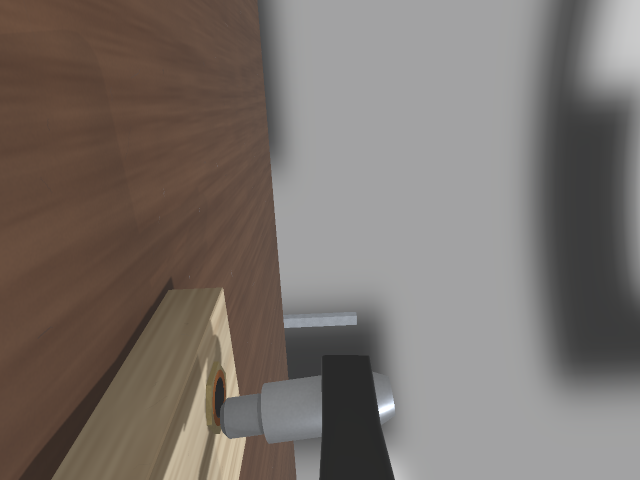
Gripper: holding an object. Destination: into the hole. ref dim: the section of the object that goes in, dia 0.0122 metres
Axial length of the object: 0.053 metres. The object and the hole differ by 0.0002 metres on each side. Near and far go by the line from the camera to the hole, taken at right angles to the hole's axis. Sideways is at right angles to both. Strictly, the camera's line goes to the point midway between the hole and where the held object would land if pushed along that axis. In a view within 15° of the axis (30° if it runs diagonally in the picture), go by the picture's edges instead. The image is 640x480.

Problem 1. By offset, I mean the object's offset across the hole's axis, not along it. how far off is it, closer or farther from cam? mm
closer, 2.4 mm
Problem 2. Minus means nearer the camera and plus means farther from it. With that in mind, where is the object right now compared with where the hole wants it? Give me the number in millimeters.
-2.4 mm
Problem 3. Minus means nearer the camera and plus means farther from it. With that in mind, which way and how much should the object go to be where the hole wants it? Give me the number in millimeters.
+2.4 mm
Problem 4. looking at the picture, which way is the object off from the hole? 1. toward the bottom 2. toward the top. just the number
1
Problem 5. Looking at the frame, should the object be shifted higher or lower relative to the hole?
Higher
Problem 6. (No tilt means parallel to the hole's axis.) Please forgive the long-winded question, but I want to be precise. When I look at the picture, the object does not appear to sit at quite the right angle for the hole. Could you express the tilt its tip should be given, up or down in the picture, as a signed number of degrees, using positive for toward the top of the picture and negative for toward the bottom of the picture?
+5°
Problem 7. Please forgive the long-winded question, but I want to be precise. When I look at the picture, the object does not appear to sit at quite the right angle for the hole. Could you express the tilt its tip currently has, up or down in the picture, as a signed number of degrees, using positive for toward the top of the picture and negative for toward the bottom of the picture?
-5°
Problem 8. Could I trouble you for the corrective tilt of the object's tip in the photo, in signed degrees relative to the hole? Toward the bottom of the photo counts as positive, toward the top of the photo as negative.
-5°
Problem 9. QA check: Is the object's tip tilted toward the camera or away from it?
The tip is tilted 4° away from the camera.
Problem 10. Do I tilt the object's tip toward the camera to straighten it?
Yes.
